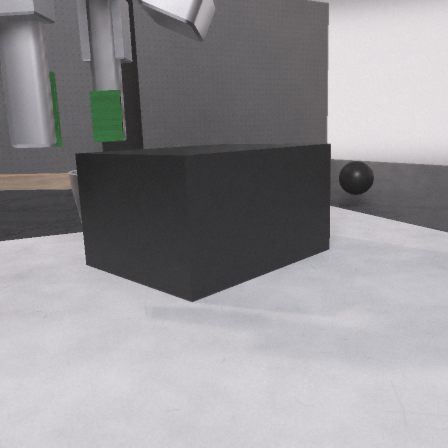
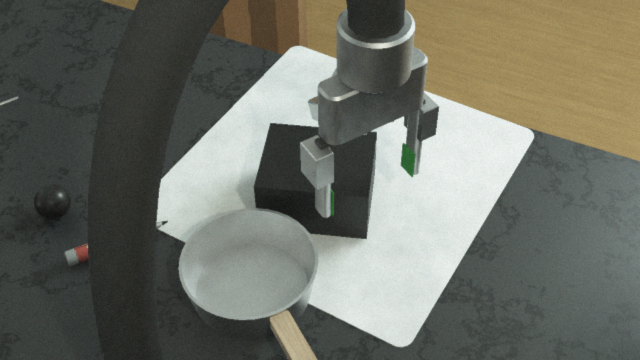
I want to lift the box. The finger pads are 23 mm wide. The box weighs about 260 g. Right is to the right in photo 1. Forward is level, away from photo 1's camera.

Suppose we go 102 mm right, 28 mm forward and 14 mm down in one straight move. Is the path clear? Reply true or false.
false
